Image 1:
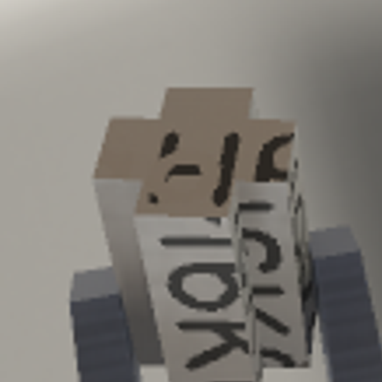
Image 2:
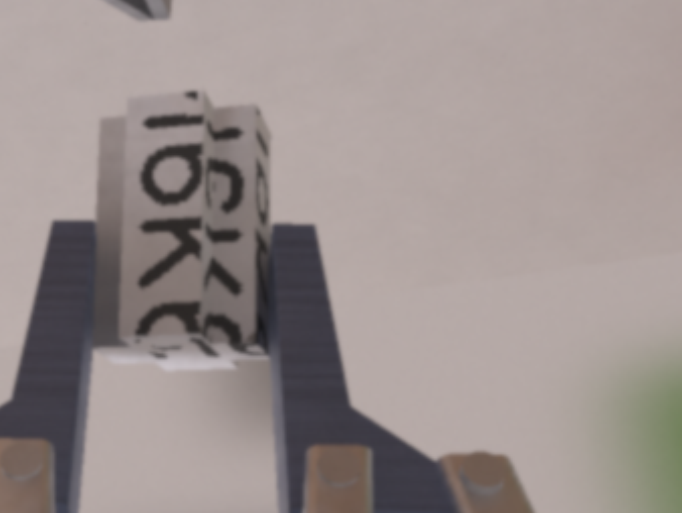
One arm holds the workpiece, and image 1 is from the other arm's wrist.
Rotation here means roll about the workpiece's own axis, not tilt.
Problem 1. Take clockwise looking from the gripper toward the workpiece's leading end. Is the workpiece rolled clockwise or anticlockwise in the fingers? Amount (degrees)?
anticlockwise, 15°

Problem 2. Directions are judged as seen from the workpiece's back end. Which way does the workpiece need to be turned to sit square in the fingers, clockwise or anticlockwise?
clockwise

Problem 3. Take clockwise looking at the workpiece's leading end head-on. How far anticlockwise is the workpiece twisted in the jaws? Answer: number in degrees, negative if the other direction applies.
-15
